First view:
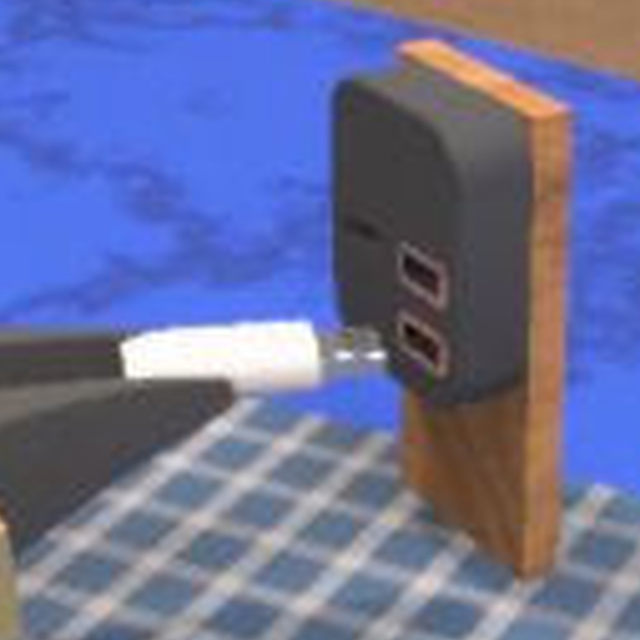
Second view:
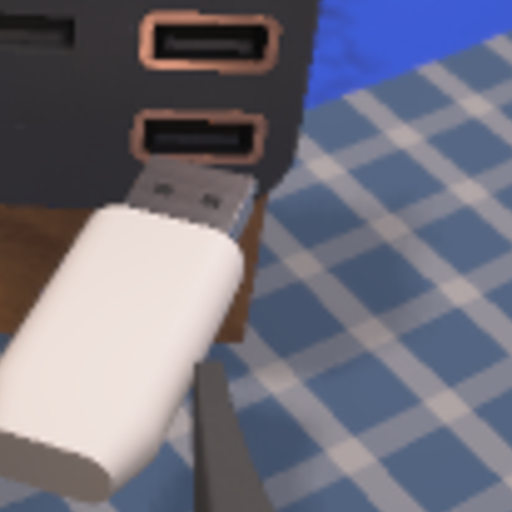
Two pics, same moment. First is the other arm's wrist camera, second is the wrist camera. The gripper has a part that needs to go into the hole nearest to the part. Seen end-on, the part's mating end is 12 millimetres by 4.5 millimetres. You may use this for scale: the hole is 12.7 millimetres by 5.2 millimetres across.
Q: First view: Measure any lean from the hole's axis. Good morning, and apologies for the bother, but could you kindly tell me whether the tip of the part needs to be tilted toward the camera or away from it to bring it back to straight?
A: Away
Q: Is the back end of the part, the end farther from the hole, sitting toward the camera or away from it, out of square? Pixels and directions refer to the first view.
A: Away from it
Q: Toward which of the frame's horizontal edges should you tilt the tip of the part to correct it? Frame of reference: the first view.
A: Toward the top edge
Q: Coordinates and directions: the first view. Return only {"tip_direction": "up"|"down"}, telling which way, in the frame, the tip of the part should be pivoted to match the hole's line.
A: {"tip_direction": "up"}
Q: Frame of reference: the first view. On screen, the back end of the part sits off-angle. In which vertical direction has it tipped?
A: Up
